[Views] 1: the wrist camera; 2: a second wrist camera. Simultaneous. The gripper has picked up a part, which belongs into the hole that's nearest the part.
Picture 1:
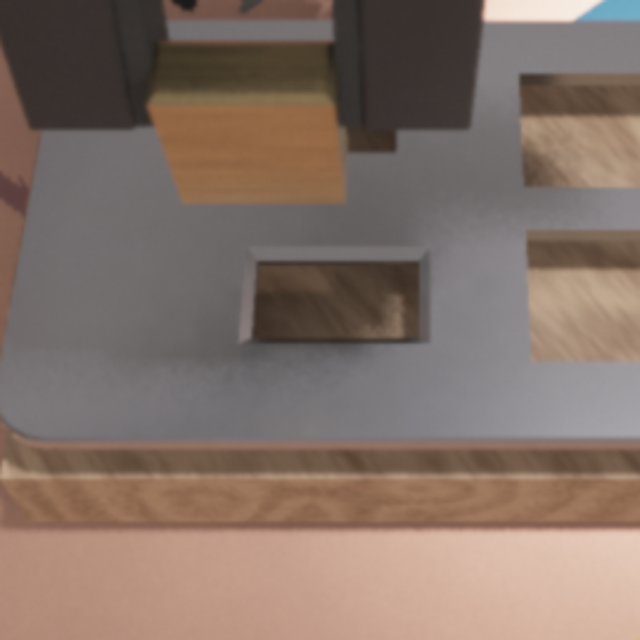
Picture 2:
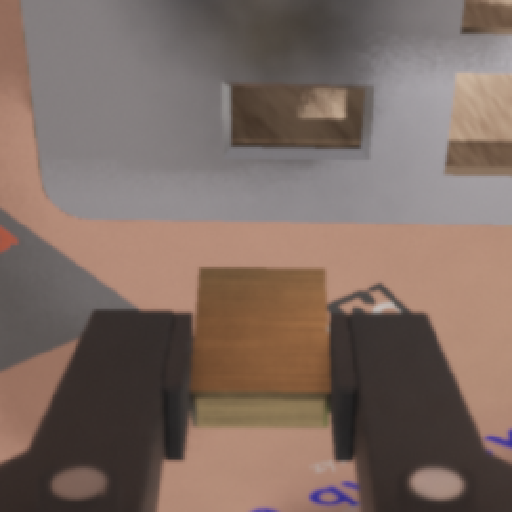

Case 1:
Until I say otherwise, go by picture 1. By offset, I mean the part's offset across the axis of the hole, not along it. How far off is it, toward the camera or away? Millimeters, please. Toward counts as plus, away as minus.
+3.6 mm

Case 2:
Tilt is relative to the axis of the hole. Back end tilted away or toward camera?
toward

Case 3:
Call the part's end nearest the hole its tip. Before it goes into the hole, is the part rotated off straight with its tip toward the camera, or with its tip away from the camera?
It's rotated with its tip away from the camera.

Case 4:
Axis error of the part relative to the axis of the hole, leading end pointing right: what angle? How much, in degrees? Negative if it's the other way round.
1

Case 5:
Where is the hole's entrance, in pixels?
(336, 294)

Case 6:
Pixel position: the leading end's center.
(266, 177)

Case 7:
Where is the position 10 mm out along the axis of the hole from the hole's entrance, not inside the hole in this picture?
(331, 253)

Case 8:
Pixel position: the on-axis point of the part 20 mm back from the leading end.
(244, 79)

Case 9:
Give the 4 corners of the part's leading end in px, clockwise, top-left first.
(195, 154), (341, 154), (339, 200), (191, 200)

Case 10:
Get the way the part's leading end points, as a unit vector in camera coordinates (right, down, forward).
[0.00, 0.49, 0.87]

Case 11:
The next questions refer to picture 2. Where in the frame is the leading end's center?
(262, 282)

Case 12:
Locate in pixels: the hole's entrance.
(297, 122)

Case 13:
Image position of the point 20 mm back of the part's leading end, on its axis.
(260, 401)

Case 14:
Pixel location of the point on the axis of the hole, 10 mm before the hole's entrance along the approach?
(298, 157)

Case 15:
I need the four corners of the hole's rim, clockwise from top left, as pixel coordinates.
(230, 90), (365, 92), (361, 153), (230, 151)

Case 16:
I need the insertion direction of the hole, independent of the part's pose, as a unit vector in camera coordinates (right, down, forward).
[-0.04, -0.60, 0.80]

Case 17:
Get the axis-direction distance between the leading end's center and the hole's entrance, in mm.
33.7 mm

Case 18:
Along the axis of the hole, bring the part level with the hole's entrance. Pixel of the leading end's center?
(263, 148)

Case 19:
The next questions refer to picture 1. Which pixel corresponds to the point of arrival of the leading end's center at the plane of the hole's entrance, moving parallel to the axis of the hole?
(292, 328)
